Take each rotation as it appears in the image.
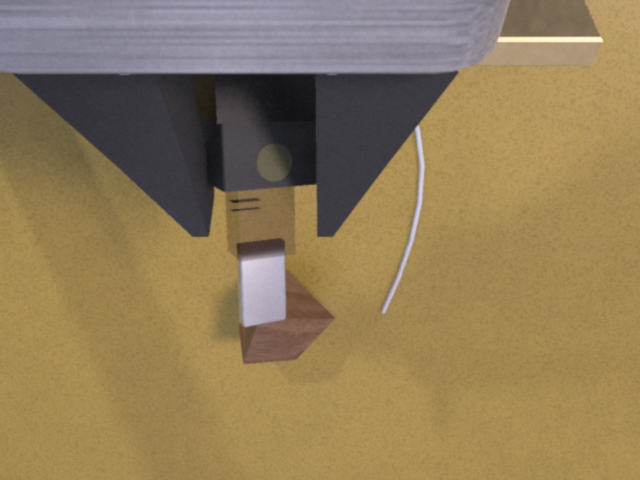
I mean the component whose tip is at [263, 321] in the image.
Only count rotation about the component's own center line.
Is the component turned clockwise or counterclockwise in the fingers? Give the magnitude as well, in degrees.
counterclockwise, 26°

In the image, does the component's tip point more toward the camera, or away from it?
away
